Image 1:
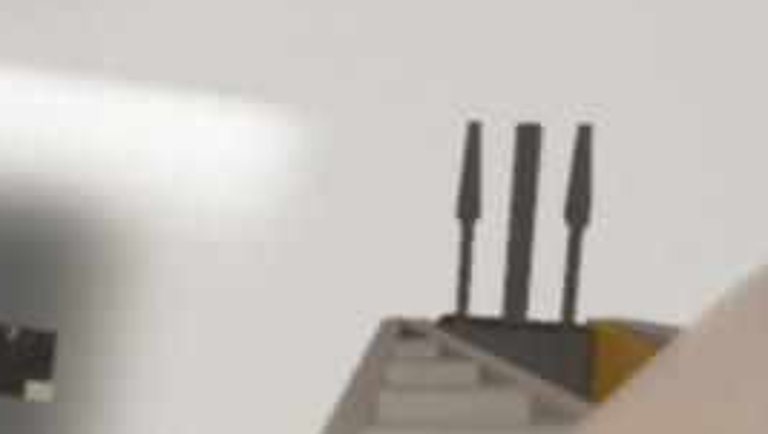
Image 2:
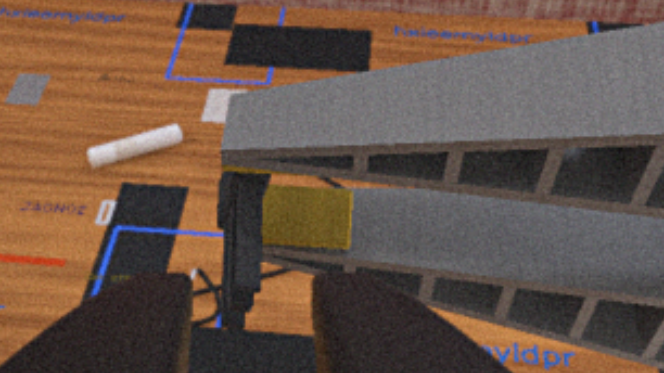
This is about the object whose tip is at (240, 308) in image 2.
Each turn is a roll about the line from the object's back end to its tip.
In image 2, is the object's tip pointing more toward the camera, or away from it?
toward
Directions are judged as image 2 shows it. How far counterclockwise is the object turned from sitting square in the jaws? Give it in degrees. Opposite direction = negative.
-15
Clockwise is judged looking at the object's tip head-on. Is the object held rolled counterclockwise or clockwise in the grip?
clockwise
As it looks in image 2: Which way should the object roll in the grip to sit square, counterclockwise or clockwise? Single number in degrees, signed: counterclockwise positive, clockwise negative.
+15
